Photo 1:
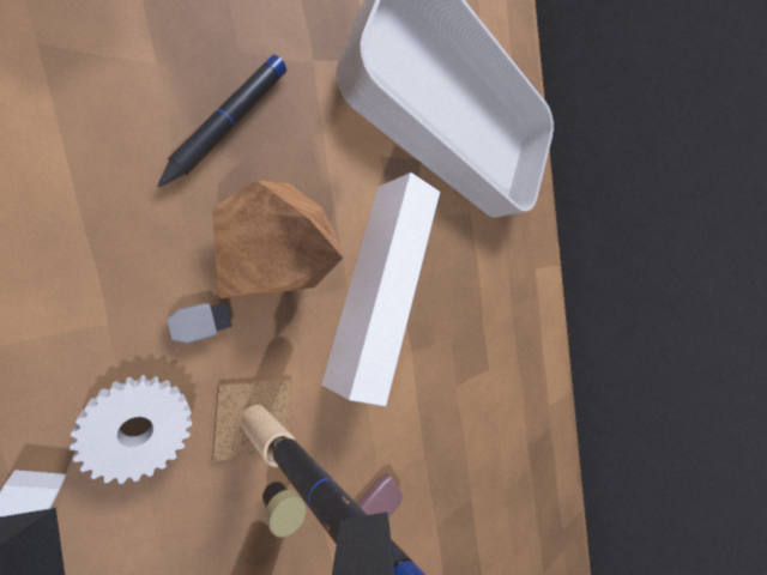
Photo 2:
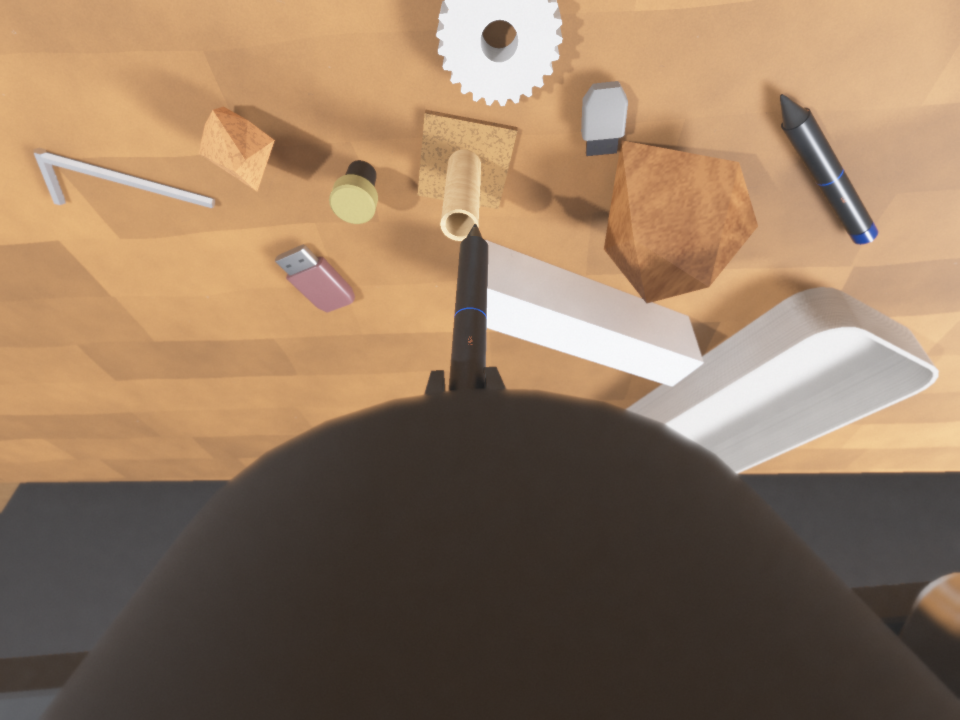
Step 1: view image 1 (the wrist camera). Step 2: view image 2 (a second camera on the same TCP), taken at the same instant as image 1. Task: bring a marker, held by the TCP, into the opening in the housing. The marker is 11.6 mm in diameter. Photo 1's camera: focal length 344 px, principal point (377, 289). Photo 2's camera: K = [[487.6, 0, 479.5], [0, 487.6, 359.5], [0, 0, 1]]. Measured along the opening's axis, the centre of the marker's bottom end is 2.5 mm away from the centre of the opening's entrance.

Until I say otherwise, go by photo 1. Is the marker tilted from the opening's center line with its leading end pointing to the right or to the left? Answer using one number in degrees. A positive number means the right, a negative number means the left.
0.0
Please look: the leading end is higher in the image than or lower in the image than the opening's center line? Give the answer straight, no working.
higher
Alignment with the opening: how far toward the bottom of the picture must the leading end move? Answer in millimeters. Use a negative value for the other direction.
+6.6
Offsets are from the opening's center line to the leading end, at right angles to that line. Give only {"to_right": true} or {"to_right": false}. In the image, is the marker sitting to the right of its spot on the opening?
{"to_right": false}
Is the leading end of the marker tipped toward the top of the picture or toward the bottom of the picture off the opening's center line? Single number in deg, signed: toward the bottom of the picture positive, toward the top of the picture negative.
0.0
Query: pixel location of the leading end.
(275, 439)
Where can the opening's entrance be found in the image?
(280, 449)
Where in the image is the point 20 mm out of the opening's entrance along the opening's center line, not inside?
(294, 467)
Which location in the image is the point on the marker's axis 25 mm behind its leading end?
(294, 461)
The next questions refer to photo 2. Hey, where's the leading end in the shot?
(475, 224)
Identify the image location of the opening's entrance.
(459, 225)
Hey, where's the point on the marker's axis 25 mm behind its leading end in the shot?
(473, 264)
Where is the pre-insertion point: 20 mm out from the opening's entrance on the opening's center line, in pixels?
(456, 256)
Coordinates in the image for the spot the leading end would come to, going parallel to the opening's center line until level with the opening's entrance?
(475, 221)
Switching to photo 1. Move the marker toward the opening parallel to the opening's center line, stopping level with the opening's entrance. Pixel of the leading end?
(273, 437)
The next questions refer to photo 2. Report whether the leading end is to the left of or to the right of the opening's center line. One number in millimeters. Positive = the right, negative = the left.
+6.6
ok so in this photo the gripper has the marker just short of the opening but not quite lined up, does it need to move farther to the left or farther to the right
farther to the left
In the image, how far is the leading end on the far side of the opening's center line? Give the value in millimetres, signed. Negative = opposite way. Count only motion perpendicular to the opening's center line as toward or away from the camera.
-2.9
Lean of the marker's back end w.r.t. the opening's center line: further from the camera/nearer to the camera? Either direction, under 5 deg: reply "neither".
neither
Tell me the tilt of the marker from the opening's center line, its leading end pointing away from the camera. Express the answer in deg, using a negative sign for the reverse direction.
0.0
